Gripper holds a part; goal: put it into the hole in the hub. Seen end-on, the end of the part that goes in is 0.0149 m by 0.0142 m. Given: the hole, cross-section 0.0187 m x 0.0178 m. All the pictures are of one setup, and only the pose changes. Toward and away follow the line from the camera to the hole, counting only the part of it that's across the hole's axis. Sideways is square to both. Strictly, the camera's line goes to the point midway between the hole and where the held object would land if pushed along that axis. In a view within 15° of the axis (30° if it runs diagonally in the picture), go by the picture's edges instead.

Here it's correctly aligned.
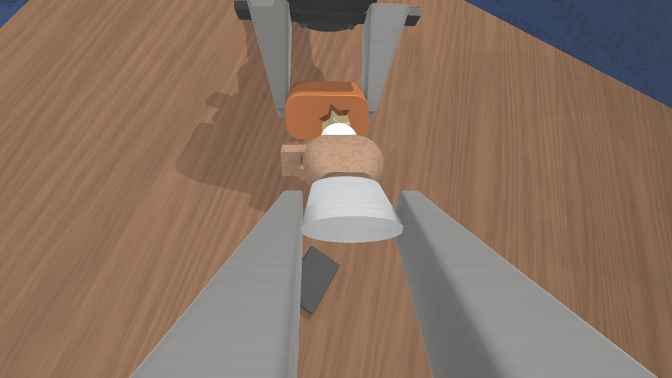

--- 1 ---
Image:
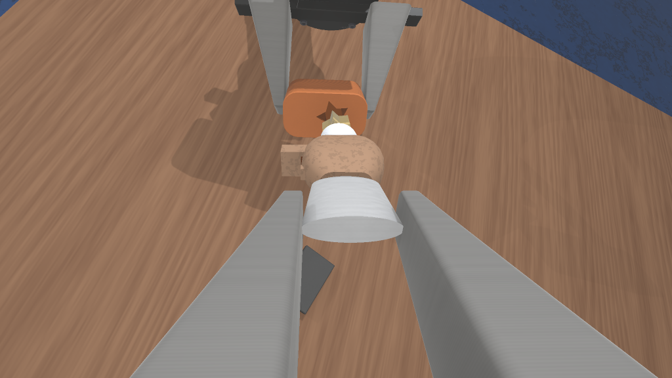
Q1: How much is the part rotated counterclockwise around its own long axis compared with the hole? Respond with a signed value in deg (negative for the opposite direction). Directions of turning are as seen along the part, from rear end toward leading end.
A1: 1
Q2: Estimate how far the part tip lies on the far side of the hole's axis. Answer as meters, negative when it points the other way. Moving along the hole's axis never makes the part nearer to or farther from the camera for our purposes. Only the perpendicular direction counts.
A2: 0.002
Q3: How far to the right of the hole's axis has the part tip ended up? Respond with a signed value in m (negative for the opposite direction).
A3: 0.001
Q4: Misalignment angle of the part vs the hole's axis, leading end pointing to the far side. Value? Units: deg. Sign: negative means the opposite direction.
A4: 0
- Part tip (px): x=335, y=122
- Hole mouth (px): x=333, y=117
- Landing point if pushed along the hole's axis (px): x=335, y=119

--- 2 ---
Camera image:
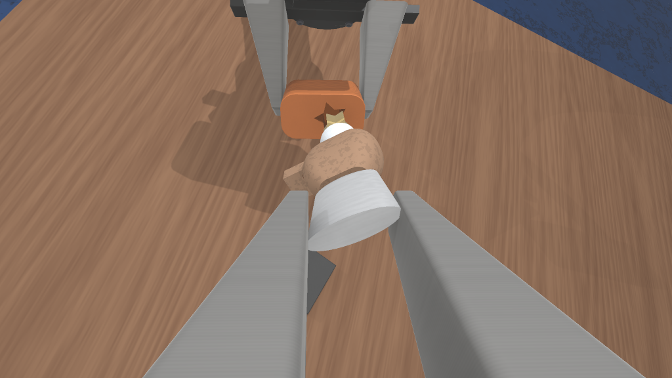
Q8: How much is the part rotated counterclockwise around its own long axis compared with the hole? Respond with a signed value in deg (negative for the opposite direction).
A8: 29
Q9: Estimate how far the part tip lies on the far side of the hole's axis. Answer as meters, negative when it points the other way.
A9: 0.001
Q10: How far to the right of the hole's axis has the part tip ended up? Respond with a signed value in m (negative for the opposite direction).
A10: 0.002
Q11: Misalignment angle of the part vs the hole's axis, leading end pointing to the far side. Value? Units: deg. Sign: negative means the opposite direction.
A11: 0
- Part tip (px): x=335, y=122
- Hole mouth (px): x=331, y=118
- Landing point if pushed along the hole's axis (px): x=335, y=120

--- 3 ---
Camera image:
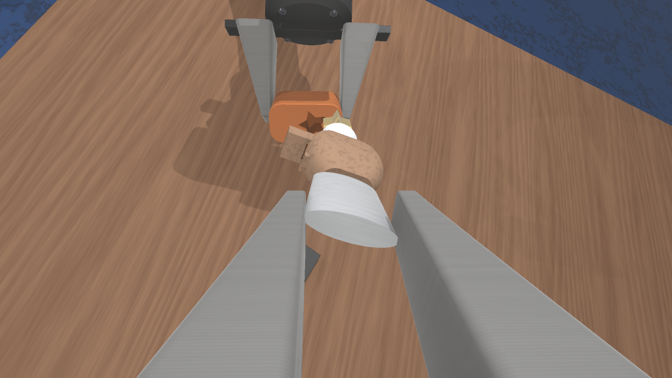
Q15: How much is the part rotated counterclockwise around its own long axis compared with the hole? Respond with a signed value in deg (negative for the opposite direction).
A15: -21
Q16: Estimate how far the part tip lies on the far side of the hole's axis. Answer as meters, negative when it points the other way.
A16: -0.011
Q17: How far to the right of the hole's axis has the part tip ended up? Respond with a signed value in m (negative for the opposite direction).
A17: 0.014
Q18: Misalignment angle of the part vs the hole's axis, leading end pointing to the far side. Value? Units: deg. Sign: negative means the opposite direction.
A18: 0
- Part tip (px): x=335, y=122
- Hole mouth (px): x=313, y=124
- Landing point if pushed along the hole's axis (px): x=333, y=106

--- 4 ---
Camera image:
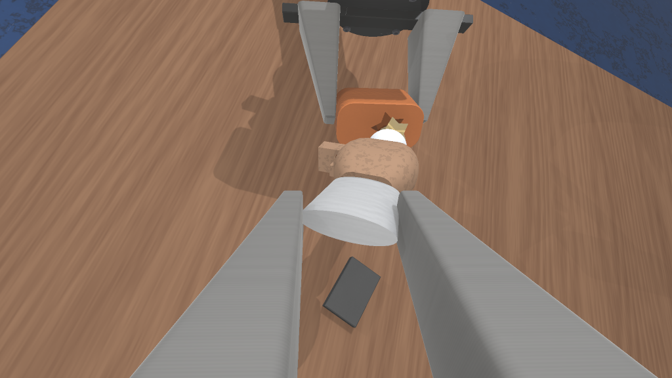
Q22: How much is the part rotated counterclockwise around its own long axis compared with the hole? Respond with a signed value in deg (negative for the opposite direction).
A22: 3
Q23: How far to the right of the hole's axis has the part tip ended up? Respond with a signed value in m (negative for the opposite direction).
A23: 0.003
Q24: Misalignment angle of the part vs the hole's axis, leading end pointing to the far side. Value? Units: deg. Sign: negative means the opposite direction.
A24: 14
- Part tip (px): x=395, y=129
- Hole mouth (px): x=388, y=128
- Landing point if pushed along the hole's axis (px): x=394, y=127
